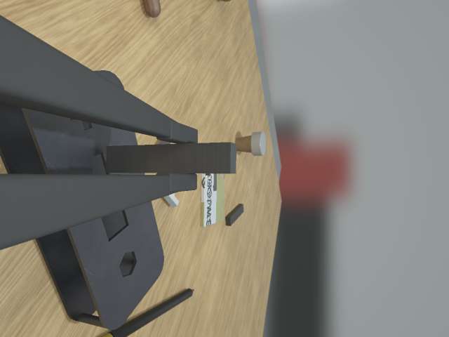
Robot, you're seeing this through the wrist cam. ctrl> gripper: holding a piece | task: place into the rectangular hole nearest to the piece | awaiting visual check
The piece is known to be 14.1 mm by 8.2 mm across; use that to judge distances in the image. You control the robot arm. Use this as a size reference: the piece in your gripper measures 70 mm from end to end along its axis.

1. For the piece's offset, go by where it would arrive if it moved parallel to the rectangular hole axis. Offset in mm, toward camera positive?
-3.1 mm
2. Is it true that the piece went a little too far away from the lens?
Yes
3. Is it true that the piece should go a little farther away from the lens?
No
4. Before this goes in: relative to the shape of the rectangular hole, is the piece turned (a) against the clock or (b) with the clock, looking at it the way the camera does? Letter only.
b
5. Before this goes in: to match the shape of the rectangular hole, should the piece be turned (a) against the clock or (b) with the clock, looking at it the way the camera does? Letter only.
a
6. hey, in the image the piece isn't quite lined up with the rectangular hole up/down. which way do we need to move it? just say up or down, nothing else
down
